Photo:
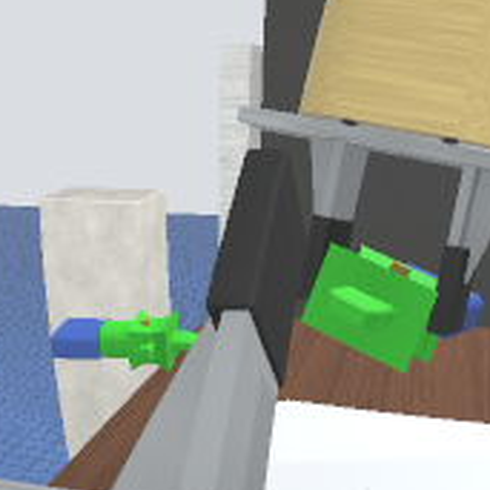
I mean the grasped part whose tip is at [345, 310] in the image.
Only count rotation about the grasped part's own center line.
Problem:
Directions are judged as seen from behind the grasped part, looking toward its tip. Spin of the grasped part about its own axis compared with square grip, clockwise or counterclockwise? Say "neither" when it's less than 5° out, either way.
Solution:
counterclockwise
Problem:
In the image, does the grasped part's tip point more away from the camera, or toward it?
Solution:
toward
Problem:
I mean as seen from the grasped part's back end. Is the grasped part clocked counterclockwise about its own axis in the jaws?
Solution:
yes
